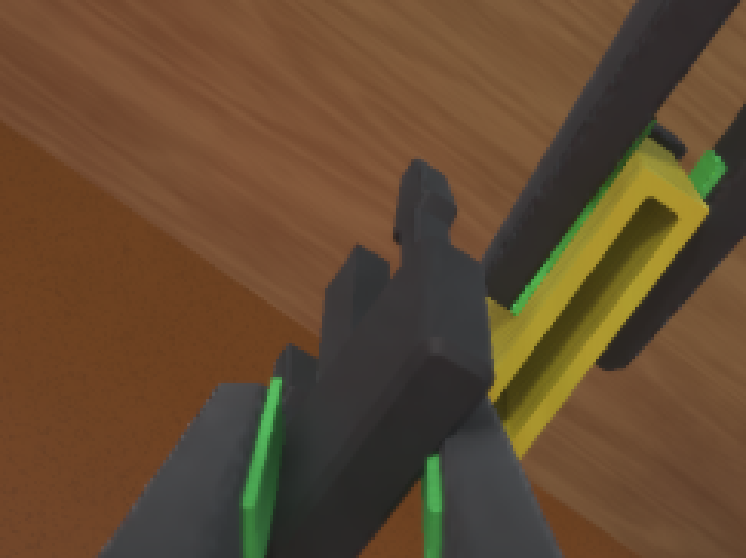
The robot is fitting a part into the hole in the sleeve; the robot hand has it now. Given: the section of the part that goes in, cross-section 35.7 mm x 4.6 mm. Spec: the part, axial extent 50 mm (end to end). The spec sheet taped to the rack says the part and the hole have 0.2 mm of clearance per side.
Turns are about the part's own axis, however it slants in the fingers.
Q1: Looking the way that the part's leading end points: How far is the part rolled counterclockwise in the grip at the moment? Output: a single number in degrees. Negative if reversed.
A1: -32

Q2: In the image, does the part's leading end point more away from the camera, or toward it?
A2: Away

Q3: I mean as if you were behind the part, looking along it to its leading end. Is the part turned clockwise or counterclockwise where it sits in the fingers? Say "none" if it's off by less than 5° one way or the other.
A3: Clockwise
